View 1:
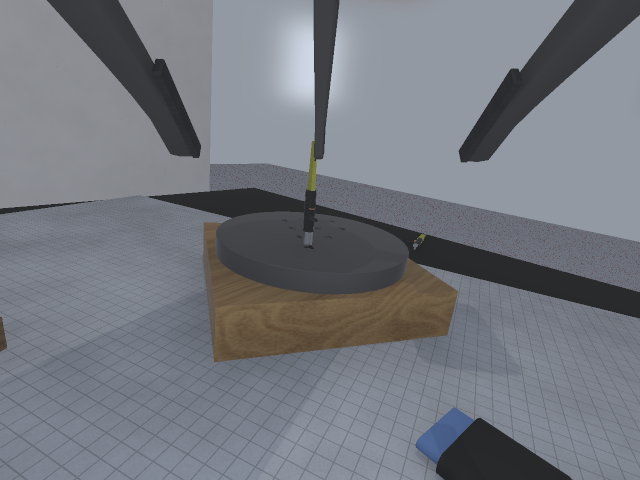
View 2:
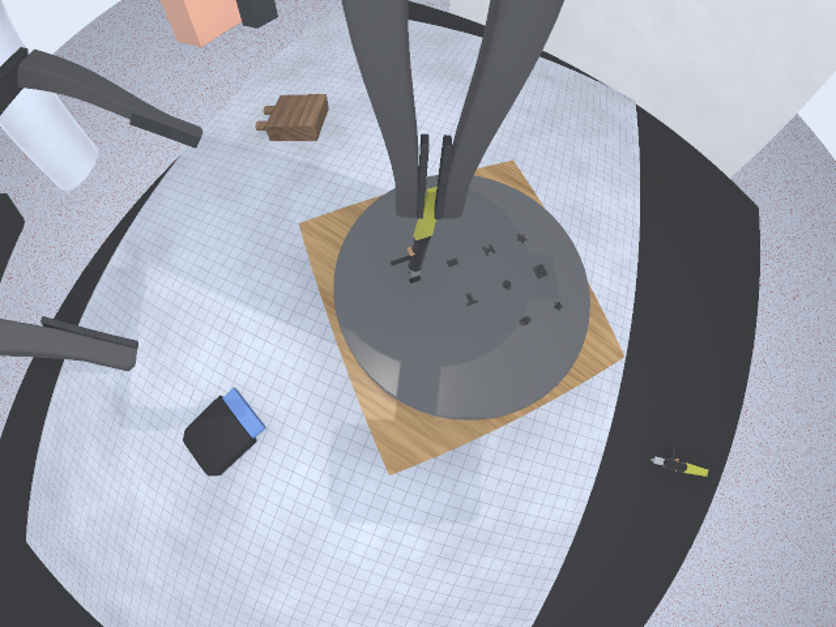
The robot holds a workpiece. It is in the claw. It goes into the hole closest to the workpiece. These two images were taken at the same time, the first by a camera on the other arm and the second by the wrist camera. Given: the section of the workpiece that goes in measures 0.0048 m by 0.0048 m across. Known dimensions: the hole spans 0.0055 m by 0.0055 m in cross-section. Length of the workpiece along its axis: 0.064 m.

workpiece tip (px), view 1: [307, 244]
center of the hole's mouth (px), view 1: [308, 247]
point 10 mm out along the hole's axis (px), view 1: [310, 232]
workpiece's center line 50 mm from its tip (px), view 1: [312, 165]
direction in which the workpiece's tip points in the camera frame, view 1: [-0.08, 0.97, 0.24]
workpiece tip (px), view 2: [413, 272]
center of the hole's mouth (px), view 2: [413, 276]
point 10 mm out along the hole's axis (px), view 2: [414, 268]
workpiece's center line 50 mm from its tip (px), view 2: [428, 213]
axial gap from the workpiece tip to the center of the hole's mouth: 2.2 mm
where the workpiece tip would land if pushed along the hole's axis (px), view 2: [413, 274]
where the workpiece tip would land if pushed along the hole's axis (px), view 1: [306, 247]

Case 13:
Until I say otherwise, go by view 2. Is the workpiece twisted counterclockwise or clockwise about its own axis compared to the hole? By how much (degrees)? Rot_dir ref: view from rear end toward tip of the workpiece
Can't tell exactly from this view: probably between 17 degrees clockwise and 16 degrees counterclockwise. A closer look or another angle would help.

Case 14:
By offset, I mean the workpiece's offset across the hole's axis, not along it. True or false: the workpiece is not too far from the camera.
False

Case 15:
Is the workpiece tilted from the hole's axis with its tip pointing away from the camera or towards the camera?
towards

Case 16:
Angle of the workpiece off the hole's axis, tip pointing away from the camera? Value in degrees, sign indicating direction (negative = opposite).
-3

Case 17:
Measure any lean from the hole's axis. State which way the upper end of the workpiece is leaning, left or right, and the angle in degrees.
Right, 3 degrees

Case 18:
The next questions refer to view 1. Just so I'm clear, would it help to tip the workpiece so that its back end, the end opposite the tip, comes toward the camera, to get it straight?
Yes

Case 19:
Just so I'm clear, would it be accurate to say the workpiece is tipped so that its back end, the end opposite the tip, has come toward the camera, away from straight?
No
